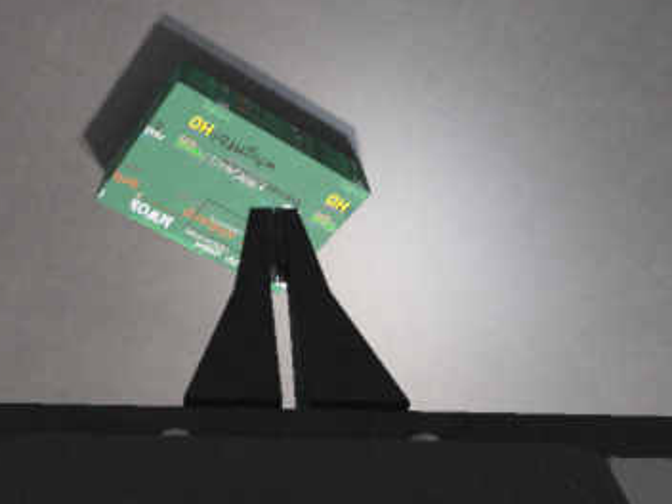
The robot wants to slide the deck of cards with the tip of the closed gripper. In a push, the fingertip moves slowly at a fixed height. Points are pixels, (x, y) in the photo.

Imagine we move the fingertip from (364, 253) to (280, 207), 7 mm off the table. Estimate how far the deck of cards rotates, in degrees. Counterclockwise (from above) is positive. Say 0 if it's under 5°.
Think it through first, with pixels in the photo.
In the photo, it goes mostly left.
The center of mass is at (232, 182).
The push's line passes through the center of mass.
Pushing left, through the center of mass, slides it with almost no turn.
Answer: 0
